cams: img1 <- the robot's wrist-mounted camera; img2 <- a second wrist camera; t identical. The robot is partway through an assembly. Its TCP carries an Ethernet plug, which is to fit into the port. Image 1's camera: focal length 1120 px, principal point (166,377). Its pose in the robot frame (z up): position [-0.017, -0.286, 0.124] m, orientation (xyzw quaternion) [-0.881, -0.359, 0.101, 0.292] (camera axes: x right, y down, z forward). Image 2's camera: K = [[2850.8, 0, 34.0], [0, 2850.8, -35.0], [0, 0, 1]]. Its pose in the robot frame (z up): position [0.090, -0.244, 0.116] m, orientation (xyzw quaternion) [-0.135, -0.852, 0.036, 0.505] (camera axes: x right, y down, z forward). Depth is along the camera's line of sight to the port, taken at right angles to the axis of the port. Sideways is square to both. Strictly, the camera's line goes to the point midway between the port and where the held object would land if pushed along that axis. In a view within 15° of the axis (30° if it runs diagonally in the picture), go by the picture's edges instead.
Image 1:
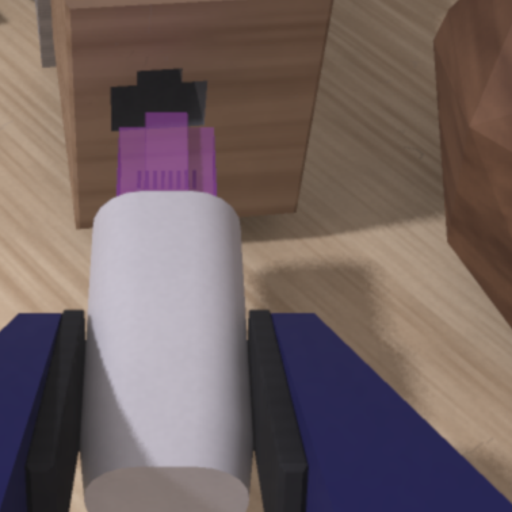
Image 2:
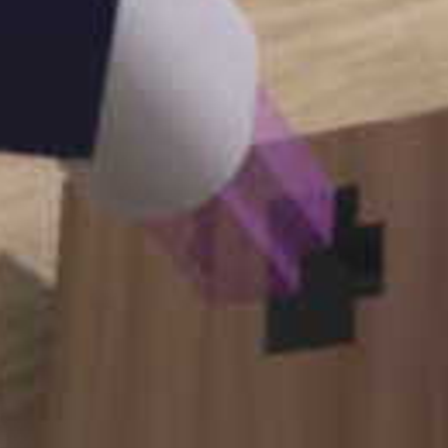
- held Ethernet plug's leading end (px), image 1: (166,147)
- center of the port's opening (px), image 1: (158,106)
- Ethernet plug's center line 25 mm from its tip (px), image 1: (166,291)
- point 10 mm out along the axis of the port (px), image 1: (169,160)
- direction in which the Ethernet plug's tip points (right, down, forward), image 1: [0.00, -0.77, 0.64]
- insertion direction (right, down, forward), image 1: [-0.13, -0.80, 0.58]
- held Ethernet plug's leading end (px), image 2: (260,230)
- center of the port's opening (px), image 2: (310,270)
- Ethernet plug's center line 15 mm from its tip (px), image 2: (171,115)
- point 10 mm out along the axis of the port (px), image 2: (245,216)
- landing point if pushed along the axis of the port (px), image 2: (309,270)
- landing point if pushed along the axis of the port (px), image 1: (158,106)

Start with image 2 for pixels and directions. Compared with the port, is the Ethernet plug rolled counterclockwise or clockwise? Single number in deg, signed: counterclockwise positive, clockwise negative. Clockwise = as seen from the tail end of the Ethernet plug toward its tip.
+1.8

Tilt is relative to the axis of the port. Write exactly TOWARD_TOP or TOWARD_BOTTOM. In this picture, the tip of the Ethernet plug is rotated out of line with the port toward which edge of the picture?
TOWARD_BOTTOM

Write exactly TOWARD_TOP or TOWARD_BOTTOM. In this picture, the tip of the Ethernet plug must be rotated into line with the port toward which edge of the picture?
TOWARD_TOP
